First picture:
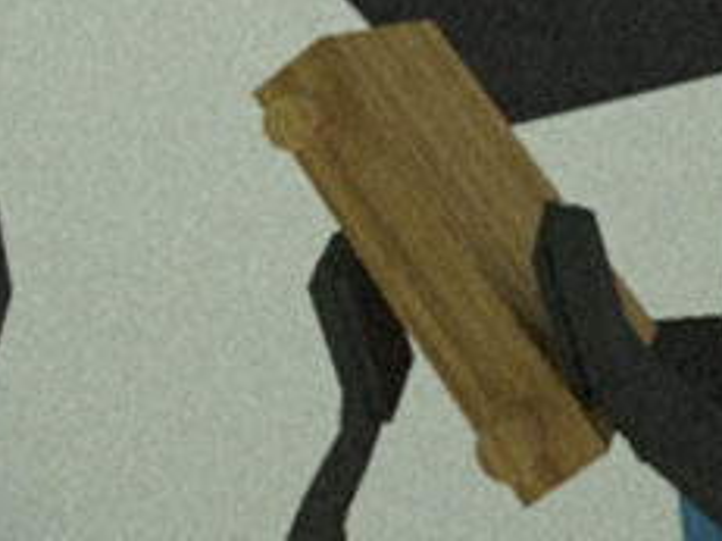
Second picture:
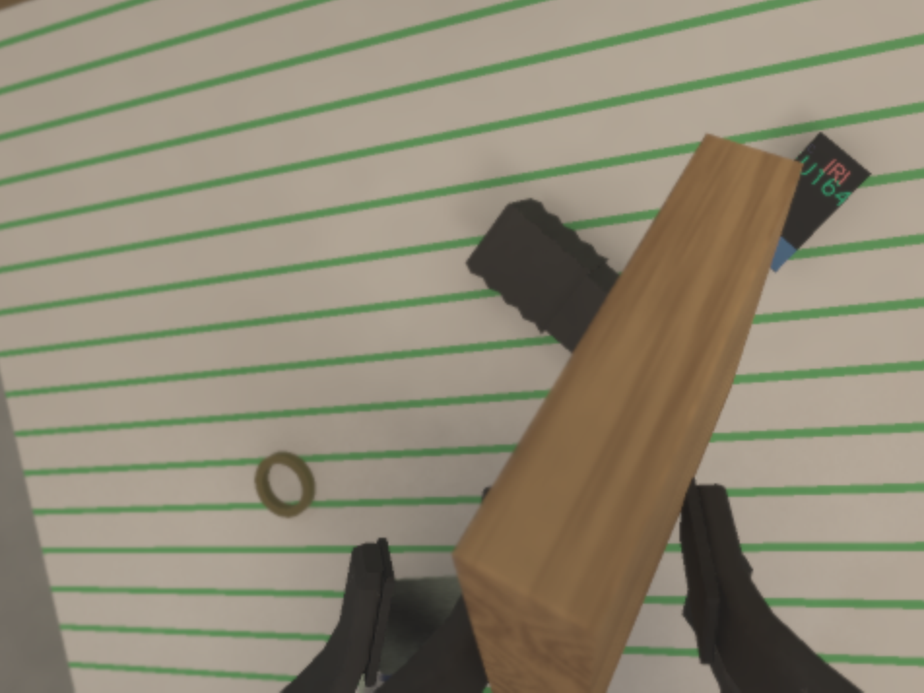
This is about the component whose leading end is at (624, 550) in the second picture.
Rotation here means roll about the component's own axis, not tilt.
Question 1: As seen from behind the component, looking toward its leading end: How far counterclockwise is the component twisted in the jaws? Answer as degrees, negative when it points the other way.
-27
